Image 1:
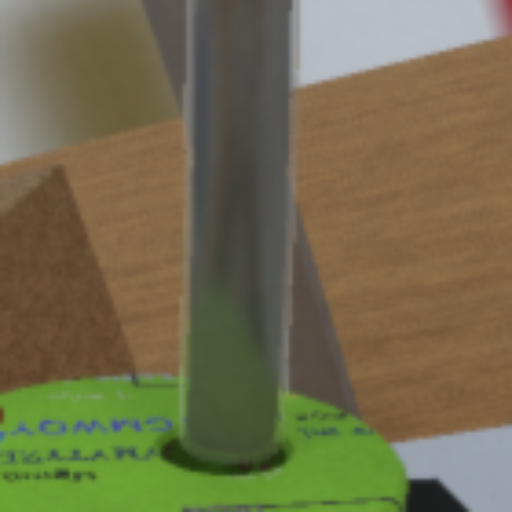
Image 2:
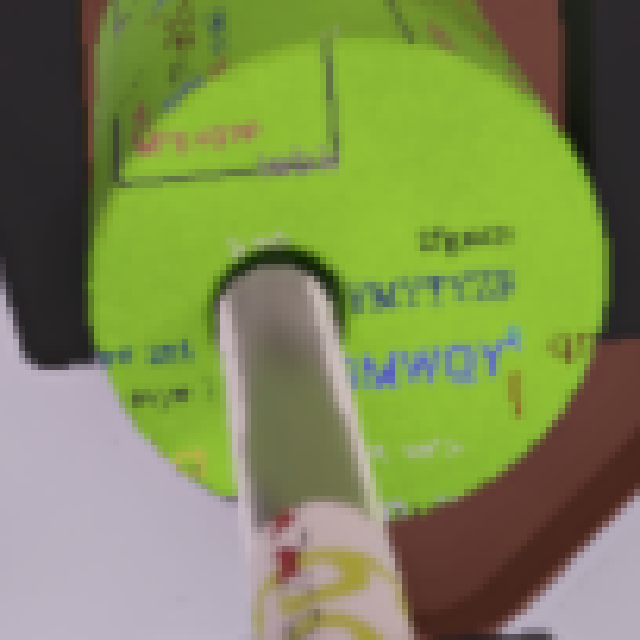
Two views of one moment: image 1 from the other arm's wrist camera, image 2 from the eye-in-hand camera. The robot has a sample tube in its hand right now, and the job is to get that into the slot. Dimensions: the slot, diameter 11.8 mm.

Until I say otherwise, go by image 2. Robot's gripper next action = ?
It's lined up and straight, so guide it straight in.

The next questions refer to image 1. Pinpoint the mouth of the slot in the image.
(224, 447)

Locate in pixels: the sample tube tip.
(230, 445)

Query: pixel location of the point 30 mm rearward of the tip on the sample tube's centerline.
(241, 122)

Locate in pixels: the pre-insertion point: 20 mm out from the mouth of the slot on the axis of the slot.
(232, 236)

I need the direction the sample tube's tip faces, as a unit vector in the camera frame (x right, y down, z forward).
[0.01, 0.97, 0.24]

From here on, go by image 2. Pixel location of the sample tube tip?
(273, 314)

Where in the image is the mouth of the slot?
(279, 313)

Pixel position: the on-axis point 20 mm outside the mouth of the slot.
(297, 406)

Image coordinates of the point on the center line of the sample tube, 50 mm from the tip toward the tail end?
(323, 589)

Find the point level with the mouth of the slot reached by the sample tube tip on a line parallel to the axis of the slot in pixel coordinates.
(273, 313)

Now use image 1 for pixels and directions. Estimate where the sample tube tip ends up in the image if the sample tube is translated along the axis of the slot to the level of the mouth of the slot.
(230, 447)
